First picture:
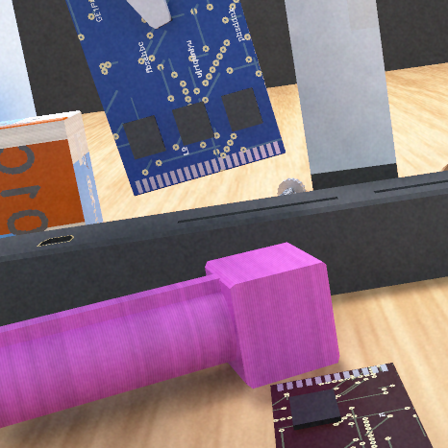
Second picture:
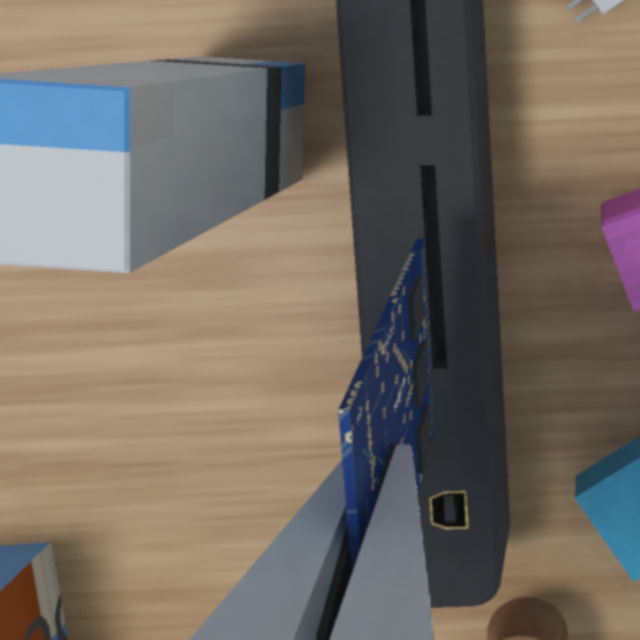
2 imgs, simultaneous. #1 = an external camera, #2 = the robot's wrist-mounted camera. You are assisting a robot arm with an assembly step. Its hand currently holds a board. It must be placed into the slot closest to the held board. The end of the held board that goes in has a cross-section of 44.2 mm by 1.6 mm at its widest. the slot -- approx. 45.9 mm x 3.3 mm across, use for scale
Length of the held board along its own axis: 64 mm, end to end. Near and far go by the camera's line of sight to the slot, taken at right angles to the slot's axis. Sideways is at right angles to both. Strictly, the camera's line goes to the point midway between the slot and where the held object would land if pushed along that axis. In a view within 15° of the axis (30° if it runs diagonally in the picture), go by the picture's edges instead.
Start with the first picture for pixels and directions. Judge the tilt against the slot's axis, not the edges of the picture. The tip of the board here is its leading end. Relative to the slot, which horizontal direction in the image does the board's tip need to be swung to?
Left

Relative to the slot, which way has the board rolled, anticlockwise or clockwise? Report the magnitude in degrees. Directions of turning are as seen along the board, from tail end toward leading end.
clockwise, 2°

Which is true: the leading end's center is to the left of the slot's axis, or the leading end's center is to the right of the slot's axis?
left

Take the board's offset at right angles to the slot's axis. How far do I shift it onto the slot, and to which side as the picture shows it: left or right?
11.6 mm to the right
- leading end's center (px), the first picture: (210, 174)
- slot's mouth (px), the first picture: (258, 209)
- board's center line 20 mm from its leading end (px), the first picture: (188, 106)
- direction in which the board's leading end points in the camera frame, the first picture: [0.26, 0.94, 0.23]
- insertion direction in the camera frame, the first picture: [0.13, 0.97, 0.21]
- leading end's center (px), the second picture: (425, 338)
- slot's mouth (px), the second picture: (433, 268)
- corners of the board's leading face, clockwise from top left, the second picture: (416, 240), (424, 240), (434, 430), (426, 430)
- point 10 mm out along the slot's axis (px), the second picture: (425, 280)
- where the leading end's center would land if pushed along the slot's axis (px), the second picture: (435, 319)
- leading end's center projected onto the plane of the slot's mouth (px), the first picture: (217, 215)
